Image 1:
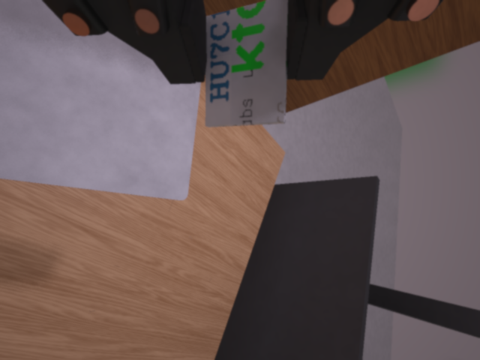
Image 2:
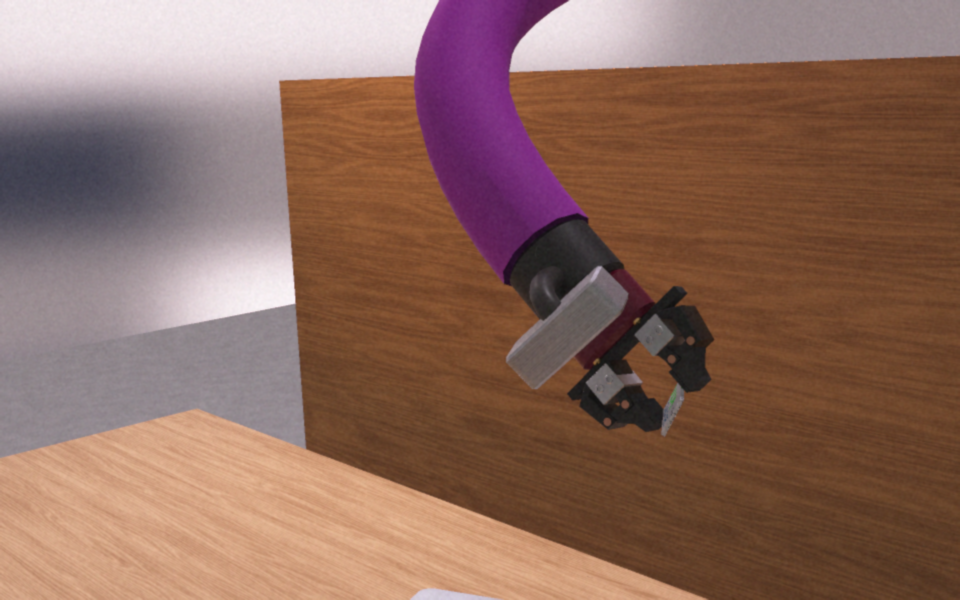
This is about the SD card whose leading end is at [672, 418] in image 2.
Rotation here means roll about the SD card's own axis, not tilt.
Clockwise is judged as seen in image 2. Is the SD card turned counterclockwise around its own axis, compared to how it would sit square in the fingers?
yes
